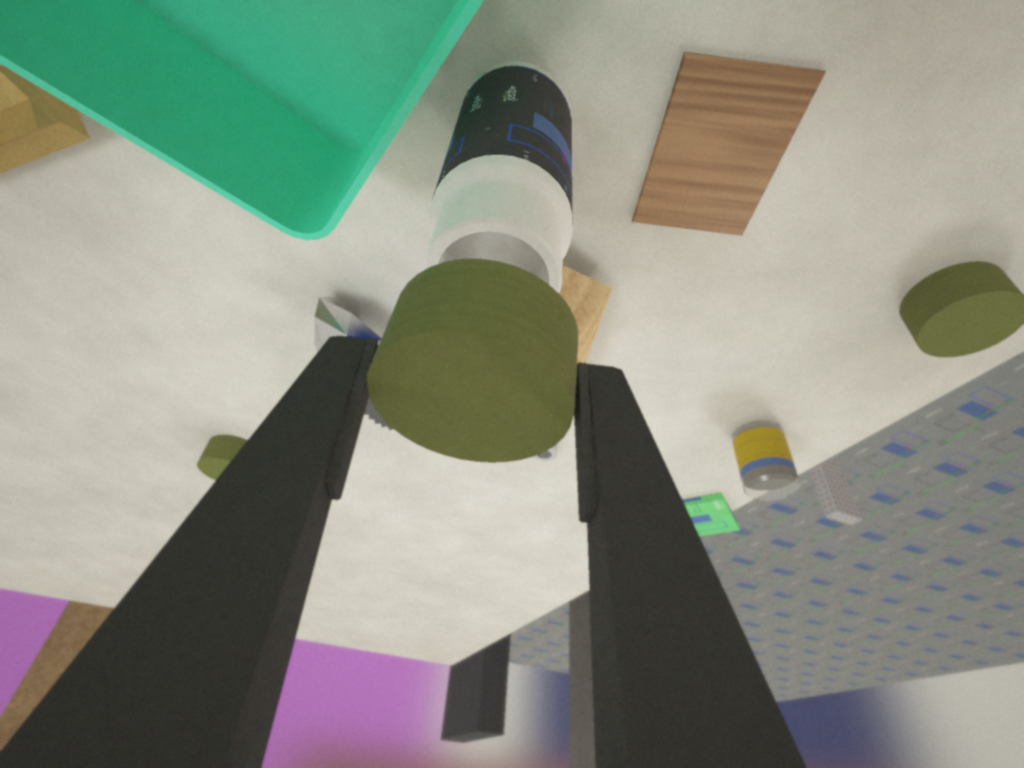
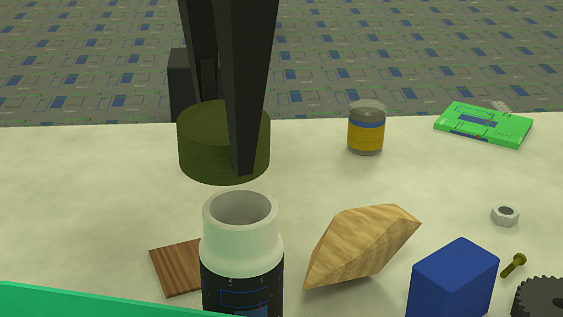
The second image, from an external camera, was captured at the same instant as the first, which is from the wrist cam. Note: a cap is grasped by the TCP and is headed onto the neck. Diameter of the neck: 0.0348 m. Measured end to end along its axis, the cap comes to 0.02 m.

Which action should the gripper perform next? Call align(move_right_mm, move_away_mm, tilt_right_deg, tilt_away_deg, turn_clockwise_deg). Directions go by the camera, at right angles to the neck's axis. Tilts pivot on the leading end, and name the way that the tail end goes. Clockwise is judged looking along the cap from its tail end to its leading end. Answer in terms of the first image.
align(-0.2, 6.4, 3, 0, 0)
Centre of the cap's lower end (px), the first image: (486, 334)
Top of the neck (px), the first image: (492, 280)
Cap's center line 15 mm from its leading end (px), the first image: (473, 388)
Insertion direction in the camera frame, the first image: [0.07, -0.77, 0.64]
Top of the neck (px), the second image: (240, 206)
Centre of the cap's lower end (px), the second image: (224, 160)
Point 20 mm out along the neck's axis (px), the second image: (239, 169)
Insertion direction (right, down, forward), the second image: [-0.01, 0.87, 0.50]
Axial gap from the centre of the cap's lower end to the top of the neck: 25.5 mm
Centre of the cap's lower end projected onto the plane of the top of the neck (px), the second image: (226, 209)
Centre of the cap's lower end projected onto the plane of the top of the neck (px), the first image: (496, 260)
